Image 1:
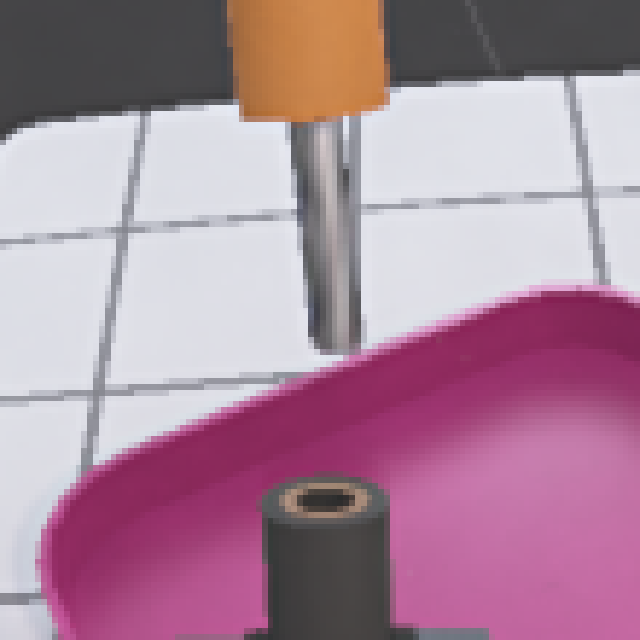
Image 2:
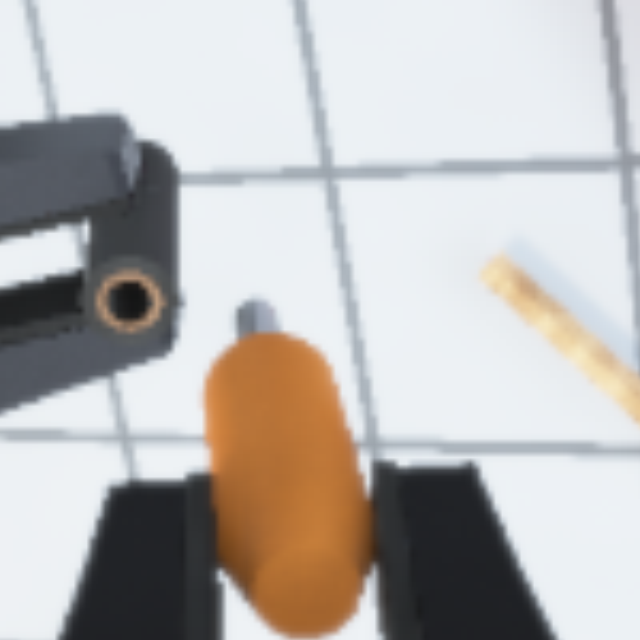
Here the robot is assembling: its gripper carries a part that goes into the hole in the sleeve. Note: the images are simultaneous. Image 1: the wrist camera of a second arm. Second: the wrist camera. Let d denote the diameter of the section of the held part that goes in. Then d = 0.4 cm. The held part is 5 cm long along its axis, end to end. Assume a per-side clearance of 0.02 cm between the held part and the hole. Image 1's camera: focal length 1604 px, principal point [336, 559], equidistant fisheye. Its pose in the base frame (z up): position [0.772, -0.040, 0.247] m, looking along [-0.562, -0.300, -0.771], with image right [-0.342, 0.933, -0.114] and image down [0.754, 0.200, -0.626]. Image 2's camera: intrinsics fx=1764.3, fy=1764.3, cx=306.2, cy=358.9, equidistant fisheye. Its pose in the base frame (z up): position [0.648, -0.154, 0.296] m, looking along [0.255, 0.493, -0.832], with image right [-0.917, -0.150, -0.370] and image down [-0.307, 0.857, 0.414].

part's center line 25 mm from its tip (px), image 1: [304, 14]
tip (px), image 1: [338, 349]
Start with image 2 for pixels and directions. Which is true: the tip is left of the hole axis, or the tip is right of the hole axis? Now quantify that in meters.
right, 0.011 m
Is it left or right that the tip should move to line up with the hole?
left
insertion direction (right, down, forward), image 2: [-0.06, -0.44, 0.90]
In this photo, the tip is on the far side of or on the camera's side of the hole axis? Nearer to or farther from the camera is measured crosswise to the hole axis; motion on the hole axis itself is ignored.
camera's side
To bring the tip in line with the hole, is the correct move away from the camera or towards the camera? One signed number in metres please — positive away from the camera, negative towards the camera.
0.002
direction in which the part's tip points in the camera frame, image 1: [0.10, 0.91, 0.40]
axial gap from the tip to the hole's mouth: 0.007 m
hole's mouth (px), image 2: [129, 301]
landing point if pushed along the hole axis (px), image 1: [340, 438]
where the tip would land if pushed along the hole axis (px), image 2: [252, 284]
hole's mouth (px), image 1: [325, 500]
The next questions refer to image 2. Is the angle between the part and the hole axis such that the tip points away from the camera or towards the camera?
away
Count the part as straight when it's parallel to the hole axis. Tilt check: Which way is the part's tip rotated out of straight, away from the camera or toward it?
The tip is rotated 4° away from the camera.
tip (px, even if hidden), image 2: [255, 316]
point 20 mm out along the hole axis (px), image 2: [122, 400]
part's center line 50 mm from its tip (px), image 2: [307, 592]
